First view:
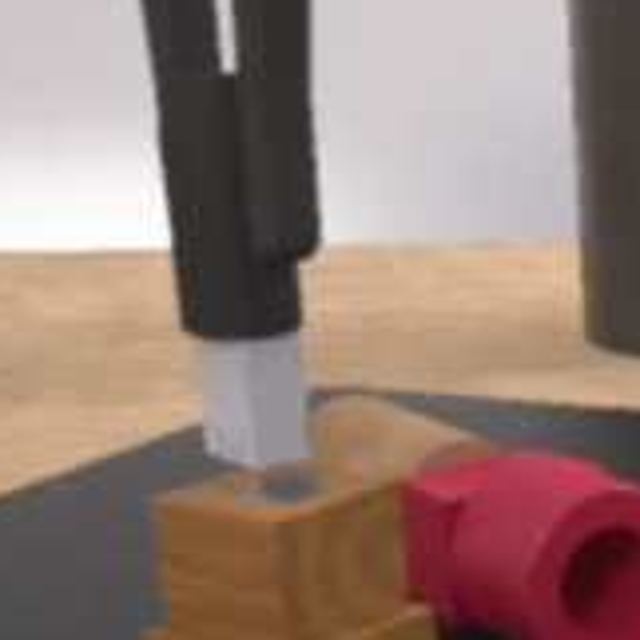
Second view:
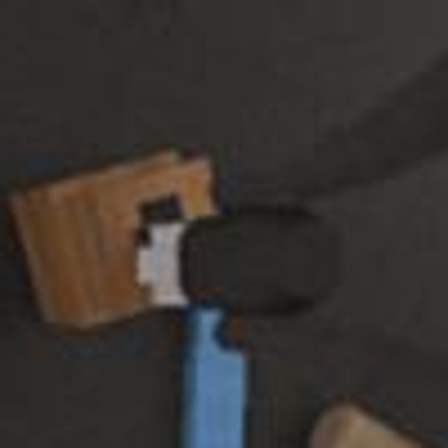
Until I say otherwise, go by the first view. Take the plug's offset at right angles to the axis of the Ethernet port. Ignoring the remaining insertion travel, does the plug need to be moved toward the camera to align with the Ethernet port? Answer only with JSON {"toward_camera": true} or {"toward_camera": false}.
{"toward_camera": true}

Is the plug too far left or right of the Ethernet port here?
left
